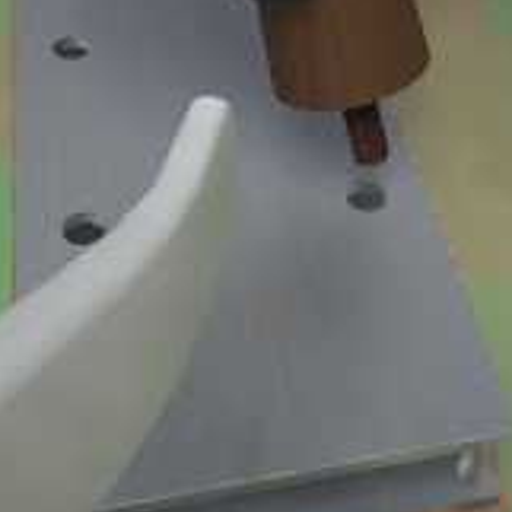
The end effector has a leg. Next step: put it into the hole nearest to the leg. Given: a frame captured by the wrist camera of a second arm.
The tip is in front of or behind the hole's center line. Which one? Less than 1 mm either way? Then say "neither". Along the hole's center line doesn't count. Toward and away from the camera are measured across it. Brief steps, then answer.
Tip at (372, 157), hole at (366, 196)
Gap along the axis ≈ 11.9 mm
Pushed straight in, it lands at (366, 195)
Its miss has a component of 0.6 px away from the viewer
Scale that way ≈ 3.2 px/mm
Offset = 0.6 / 3.2 = 0.2 mm
Answer: neither

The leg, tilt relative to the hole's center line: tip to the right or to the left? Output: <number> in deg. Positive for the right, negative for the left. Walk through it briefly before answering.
Tip at (372, 157)
30 mm back along its center line: (343, 36)
If it were straight, that would be at (388, 50)
The difference has a component of 47.7 px to the left
At about 4.88 px/mm, that's 47.7 / 4.88 = 9.8 mm
Its back end leans asin(9.8 / 30) = 19° that way, so its tip points to the right
Answer: 19

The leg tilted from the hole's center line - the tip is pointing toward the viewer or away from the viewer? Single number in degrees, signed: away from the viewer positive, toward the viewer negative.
-10
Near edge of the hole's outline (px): (364, 211)
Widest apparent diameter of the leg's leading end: 35 px
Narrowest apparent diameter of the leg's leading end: 18 px
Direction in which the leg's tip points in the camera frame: [0.19, 0.89, 0.42]
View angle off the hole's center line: 45°
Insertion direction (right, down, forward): [-0.13, 0.79, 0.59]
